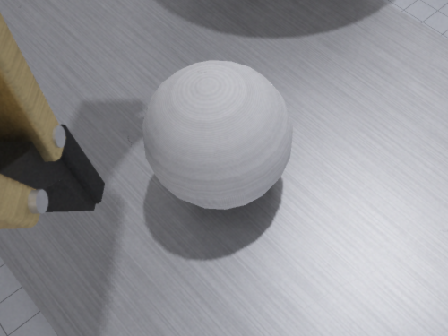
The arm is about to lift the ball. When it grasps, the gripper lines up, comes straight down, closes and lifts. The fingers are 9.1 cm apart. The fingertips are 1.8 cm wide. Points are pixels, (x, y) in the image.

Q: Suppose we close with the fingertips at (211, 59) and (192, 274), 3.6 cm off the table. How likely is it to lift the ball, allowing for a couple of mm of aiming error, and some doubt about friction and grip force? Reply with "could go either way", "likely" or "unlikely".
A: could go either way
